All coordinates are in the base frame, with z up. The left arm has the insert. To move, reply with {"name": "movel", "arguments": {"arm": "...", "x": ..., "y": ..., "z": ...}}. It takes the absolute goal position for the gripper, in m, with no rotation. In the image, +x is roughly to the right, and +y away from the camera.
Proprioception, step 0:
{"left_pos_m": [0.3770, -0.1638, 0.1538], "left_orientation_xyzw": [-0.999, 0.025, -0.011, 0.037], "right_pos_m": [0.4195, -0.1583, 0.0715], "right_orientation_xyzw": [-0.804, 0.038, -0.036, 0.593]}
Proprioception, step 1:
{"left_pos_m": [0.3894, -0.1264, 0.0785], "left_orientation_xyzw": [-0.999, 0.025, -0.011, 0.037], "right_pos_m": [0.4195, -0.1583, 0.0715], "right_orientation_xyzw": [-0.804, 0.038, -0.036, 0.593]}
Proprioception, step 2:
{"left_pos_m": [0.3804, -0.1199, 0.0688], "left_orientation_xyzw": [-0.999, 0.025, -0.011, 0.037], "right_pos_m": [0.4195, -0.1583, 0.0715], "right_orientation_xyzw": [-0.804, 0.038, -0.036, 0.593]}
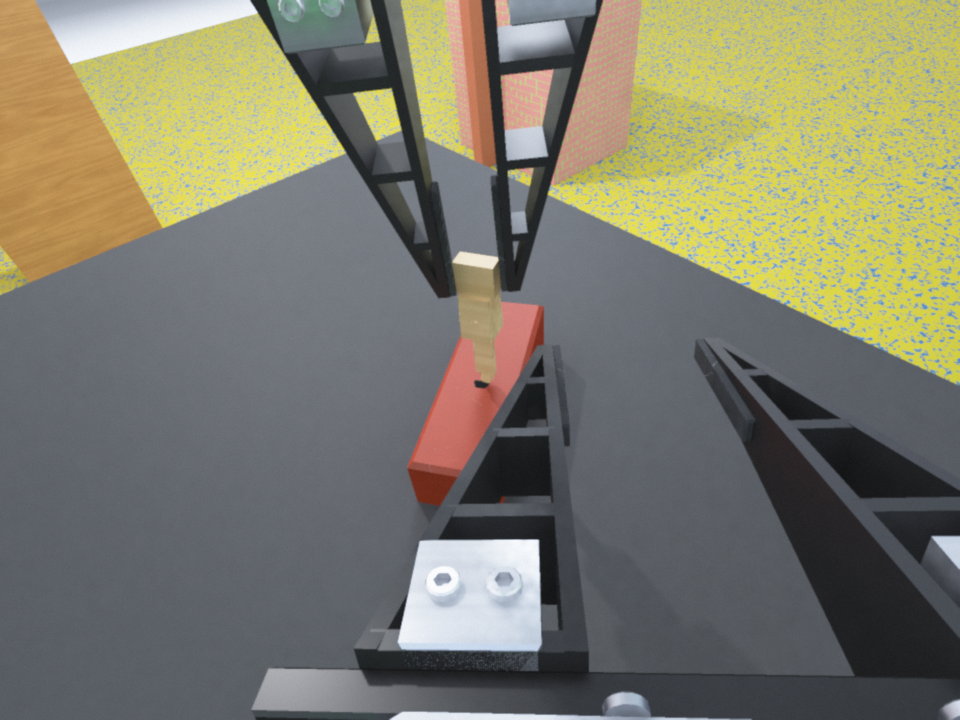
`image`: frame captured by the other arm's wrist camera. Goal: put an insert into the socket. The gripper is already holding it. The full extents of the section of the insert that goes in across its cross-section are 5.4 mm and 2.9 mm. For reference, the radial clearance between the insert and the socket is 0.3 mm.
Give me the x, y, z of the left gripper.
[0.3804, -0.1199, 0.0688]
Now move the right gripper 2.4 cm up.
{"name": "movel", "arguments": {"arm": "right", "x": 0.4195, "y": -0.1583, "z": 0.0955}}
